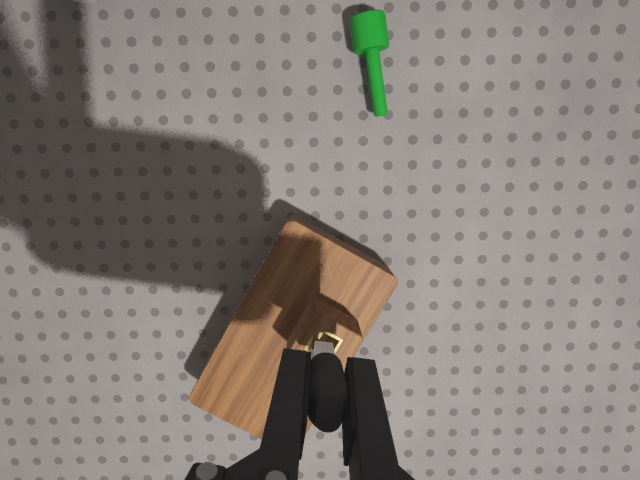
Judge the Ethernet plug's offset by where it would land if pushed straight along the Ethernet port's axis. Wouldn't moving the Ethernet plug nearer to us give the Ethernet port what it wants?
No
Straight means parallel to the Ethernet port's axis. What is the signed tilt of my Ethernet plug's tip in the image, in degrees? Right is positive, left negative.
-2°
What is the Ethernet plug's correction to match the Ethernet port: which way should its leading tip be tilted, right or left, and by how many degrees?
Right, 2 degrees
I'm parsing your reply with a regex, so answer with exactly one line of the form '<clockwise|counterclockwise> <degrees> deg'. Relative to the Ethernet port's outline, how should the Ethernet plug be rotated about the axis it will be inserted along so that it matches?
clockwise 22 deg
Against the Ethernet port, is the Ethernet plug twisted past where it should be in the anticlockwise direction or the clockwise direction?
anticlockwise
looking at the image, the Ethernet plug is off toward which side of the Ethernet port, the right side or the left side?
the left side
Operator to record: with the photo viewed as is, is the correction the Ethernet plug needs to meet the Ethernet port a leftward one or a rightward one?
Rightward
